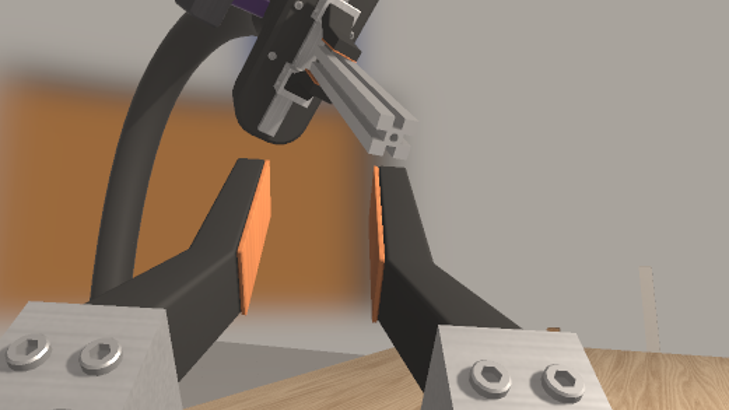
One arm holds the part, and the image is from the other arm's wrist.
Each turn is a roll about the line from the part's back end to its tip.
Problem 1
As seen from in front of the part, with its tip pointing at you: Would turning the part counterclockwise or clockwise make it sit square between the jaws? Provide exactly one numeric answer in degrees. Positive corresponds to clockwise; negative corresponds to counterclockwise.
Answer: 15
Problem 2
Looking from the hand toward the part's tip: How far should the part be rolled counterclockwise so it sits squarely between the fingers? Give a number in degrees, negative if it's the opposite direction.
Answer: 15
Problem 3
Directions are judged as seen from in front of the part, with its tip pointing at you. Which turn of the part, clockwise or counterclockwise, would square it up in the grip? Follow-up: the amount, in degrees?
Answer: clockwise, 15 degrees
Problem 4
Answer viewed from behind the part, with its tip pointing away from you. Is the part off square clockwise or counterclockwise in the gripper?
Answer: clockwise
